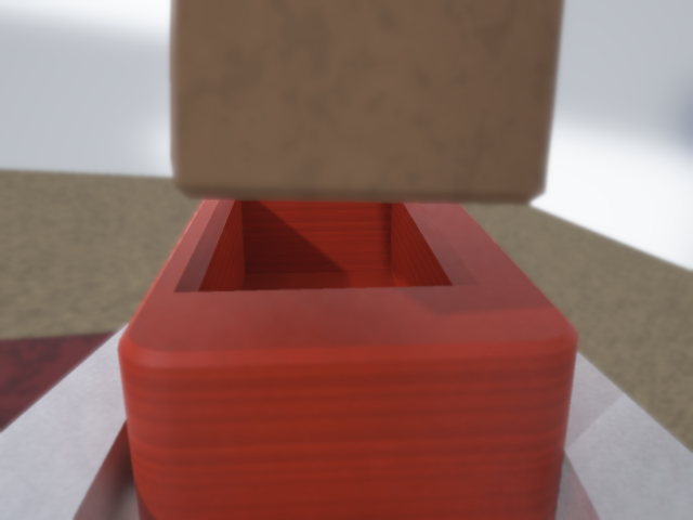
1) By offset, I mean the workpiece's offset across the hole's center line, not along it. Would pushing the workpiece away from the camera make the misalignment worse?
No
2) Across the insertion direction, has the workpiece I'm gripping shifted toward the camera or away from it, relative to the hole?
It has shifted toward the camera.
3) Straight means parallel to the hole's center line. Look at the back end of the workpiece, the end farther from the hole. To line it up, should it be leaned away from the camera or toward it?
Toward it
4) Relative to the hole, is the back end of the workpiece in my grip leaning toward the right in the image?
Yes
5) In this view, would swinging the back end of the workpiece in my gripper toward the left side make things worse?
No
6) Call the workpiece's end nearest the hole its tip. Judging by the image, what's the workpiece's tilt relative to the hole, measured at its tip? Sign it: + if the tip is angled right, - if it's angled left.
-3°
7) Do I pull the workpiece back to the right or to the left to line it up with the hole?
right
